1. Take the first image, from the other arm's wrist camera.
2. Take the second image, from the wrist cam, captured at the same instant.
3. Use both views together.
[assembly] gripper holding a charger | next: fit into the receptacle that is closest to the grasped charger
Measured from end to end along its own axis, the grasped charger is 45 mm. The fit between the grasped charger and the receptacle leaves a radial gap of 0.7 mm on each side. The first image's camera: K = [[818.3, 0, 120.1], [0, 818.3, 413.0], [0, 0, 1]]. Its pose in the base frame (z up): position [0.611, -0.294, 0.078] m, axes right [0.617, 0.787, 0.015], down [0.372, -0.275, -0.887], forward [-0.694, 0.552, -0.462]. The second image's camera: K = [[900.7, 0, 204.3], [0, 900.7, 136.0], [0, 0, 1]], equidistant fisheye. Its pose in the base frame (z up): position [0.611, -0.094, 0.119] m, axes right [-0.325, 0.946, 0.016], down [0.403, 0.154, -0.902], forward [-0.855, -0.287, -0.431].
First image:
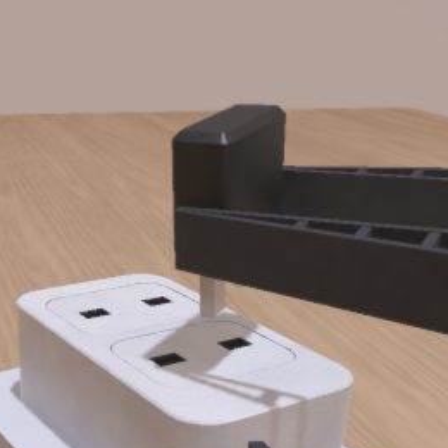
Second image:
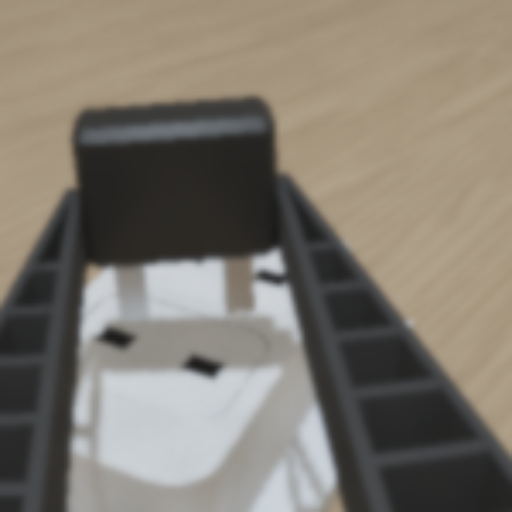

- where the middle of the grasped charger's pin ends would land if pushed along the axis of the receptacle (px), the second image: (187, 363)
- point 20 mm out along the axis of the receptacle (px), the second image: (157, 278)
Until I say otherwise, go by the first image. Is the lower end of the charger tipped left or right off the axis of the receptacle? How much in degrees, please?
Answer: 4° right
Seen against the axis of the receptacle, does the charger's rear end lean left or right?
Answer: left
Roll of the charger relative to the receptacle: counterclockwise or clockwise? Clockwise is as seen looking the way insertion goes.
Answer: counterclockwise
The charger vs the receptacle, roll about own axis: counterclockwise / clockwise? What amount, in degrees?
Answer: 30° counterclockwise
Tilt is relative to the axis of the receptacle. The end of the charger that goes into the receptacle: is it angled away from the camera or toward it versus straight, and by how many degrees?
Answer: Away from the camera, 3°
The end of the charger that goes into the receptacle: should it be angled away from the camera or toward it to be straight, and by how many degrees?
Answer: Toward the camera, 3°
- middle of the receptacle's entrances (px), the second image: (158, 352)
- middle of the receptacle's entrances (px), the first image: (202, 351)
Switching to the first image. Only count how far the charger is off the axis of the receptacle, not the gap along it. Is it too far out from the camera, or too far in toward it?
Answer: Too far out from the camera, 4.2 mm.
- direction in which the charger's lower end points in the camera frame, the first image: [0.05, 0.87, 0.50]
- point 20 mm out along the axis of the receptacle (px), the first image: (206, 279)
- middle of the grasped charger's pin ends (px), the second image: (187, 312)
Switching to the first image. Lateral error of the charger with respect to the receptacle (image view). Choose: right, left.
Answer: Right
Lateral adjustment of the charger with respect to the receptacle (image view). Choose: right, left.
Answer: Left
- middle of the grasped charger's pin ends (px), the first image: (229, 298)
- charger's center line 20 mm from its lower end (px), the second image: (180, 230)
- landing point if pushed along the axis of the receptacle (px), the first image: (225, 346)
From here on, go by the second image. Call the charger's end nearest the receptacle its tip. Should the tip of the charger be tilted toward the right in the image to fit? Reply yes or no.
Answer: no
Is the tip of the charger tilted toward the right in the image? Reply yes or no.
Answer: yes
